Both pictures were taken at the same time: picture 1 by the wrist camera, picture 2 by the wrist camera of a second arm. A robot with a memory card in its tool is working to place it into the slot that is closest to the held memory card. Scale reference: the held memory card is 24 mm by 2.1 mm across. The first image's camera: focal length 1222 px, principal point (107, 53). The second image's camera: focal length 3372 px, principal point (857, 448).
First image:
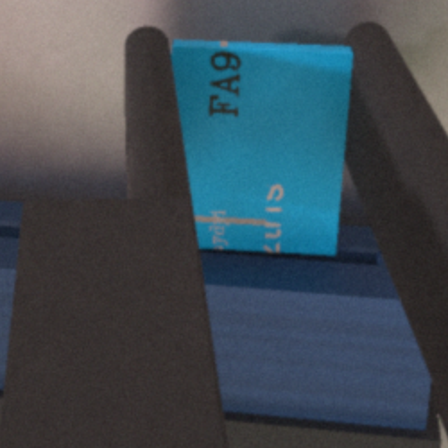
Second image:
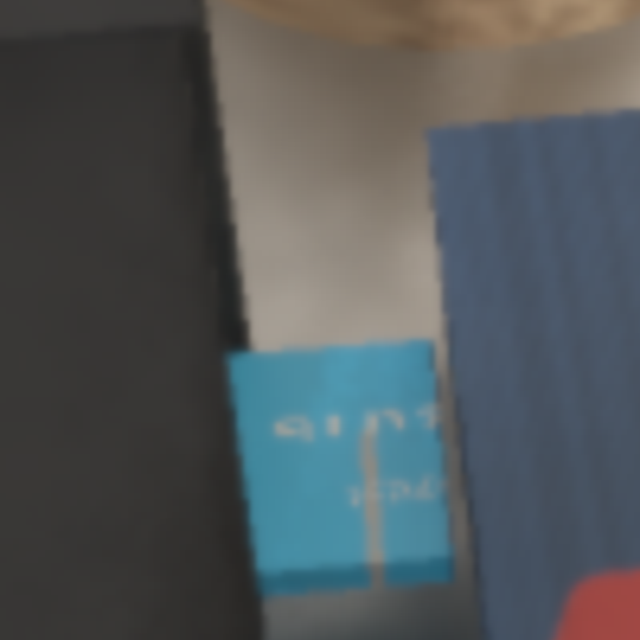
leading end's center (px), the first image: (250, 247)
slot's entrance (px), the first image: (288, 250)
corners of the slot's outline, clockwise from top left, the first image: (202, 237), (376, 250), (377, 263), (200, 250)
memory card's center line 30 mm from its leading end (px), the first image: (260, 59)
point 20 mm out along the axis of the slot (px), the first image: (294, 127)
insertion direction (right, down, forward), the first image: [0.02, 0.92, 0.39]
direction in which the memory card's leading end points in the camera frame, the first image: [0.00, 0.91, 0.41]
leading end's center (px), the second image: (444, 455)
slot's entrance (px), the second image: (458, 424)
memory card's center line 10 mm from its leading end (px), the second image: (295, 467)
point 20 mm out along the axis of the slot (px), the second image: (168, 455)
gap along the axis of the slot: 1.3 mm
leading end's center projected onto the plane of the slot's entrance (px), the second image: (463, 453)
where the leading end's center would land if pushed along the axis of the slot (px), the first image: (250, 255)
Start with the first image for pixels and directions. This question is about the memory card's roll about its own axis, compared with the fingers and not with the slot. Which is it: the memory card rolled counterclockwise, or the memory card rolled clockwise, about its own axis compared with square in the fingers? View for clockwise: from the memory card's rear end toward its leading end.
clockwise
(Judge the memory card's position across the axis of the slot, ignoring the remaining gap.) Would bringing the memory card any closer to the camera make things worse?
Yes
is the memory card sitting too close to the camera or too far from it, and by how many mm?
too close to the camera, 2.0 mm
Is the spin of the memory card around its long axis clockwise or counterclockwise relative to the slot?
counterclockwise
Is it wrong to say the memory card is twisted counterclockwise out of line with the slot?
No
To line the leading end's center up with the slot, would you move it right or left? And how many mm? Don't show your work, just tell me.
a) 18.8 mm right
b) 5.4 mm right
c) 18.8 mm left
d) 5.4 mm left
b
